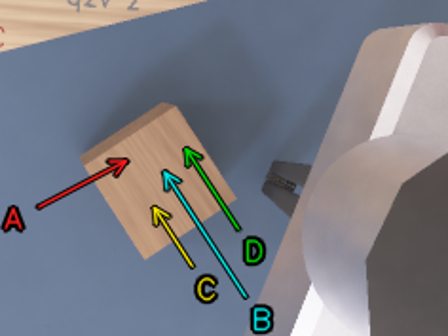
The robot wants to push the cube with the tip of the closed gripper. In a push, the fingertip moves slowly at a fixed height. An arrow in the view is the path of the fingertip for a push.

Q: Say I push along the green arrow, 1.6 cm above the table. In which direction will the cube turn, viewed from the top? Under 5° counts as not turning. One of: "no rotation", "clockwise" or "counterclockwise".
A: counterclockwise
